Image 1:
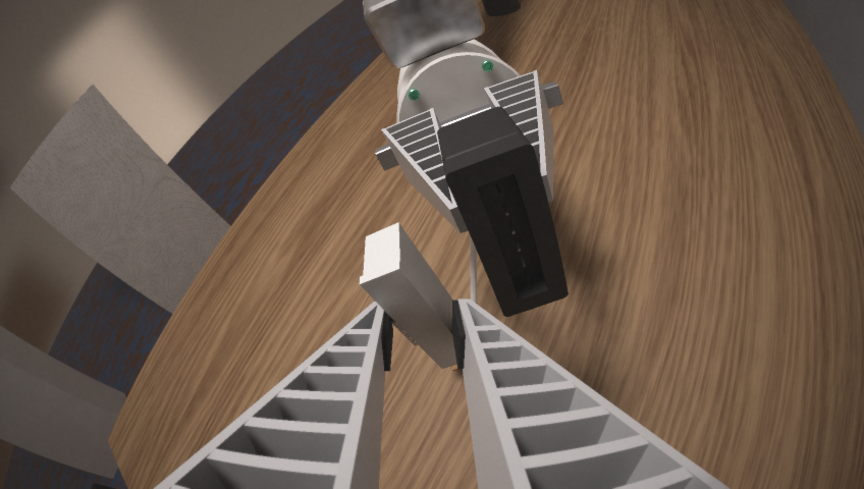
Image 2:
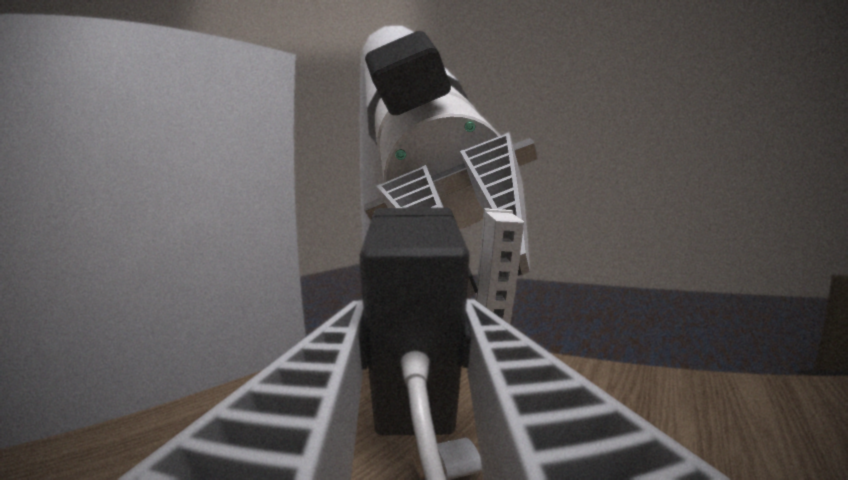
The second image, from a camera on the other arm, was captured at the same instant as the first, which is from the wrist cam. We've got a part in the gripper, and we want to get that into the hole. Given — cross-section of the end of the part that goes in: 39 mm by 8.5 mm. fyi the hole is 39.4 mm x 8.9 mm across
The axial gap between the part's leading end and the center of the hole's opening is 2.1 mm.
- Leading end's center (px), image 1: x=420, y=280
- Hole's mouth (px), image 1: x=517, y=245
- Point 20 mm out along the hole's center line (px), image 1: x=538, y=302
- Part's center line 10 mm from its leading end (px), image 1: x=423, y=311
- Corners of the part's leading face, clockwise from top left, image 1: x=365, y=235, x=398, y=221, x=463, y=314, x=436, y=323
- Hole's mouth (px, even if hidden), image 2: x=413, y=295
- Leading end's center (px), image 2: x=502, y=286
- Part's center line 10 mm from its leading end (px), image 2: x=495, y=274
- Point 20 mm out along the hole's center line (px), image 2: x=412, y=266
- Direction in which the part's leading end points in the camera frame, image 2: [0.01, 0.26, -0.97]
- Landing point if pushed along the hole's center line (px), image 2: x=504, y=289
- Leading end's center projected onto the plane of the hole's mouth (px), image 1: x=420, y=274
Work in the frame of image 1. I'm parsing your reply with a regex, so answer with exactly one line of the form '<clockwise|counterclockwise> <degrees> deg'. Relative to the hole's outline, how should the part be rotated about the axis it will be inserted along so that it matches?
clockwise 3 deg
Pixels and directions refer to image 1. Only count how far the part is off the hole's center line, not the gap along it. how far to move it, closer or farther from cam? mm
closer, 3 mm
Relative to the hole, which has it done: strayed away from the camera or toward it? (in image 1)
away
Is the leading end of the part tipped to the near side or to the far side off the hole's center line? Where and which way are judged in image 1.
Near side
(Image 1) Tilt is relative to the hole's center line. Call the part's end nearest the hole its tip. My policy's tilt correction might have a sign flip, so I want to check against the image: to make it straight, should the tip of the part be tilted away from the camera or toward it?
The tip should be tilted away from the camera.
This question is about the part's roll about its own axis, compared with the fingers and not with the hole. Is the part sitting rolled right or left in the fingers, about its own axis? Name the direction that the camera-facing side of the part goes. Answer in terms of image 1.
Left
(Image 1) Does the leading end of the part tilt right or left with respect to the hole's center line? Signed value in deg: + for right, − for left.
-1
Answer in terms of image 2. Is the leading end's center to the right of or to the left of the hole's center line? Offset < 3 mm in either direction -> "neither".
Right
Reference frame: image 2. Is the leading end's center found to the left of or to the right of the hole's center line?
Right
